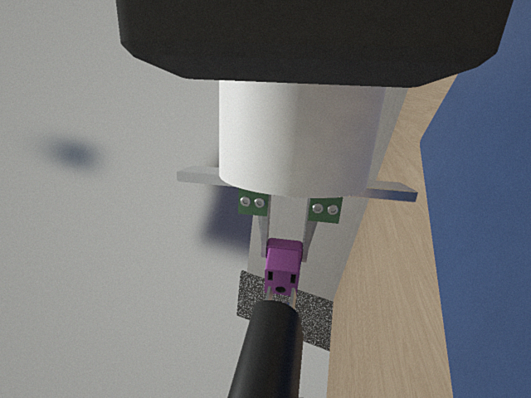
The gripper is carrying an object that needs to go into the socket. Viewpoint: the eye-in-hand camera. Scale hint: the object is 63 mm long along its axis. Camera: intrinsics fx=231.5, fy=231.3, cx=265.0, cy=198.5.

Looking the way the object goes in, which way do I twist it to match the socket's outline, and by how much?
Clockwise, 13°

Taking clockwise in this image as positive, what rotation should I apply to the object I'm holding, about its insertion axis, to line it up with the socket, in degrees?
+13°

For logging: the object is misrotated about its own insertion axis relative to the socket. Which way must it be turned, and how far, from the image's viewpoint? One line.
clockwise 13 degrees

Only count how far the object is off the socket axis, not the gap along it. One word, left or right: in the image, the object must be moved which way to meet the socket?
left

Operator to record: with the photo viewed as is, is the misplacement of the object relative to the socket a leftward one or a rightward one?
Rightward

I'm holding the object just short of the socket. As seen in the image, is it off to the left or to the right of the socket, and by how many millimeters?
To the right, 2.2 mm

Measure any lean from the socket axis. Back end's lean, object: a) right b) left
b

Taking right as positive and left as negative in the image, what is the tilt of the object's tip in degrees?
5°
